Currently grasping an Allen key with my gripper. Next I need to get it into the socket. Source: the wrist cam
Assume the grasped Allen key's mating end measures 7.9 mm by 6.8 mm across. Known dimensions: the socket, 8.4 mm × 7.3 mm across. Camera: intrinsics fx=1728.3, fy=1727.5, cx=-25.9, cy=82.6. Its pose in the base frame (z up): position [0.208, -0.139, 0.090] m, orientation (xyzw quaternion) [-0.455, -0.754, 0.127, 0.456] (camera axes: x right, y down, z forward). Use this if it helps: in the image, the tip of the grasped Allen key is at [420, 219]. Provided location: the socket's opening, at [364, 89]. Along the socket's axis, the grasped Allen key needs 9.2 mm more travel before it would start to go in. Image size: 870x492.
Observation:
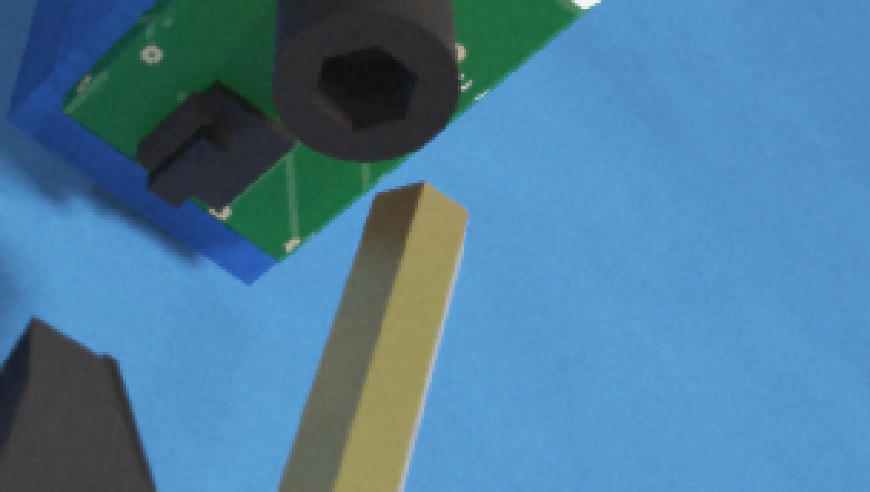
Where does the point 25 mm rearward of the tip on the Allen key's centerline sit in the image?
[352, 450]

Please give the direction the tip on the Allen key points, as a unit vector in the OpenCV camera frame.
[0.37, -0.53, 0.77]

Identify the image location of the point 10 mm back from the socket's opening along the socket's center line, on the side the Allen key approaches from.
[366, 167]

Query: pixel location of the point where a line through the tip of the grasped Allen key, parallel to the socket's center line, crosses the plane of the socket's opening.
[415, 145]

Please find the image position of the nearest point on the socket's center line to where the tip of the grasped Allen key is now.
[366, 161]

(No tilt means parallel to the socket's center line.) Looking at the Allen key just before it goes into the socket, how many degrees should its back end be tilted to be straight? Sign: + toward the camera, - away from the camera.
-3°

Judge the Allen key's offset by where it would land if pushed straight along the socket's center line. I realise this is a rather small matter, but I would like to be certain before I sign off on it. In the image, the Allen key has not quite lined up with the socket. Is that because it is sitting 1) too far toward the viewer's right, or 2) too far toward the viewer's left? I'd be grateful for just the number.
1

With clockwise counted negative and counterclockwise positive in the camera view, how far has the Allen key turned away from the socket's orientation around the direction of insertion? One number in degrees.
+8°

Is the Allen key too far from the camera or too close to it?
Too far from the camera, by 5.6 mm.

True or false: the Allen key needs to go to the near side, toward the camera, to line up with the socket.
True

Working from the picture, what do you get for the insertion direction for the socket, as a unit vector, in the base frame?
[-1.00, 0.00, 0.00]

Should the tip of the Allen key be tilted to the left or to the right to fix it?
The tip should be tilted to the left.

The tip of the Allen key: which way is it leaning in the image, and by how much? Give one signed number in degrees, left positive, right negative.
-11°

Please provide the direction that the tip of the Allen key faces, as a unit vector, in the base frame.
[-0.98, 0.17, 0.11]

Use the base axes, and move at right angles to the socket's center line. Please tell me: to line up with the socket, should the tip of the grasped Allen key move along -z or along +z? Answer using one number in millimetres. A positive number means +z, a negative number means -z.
1.3
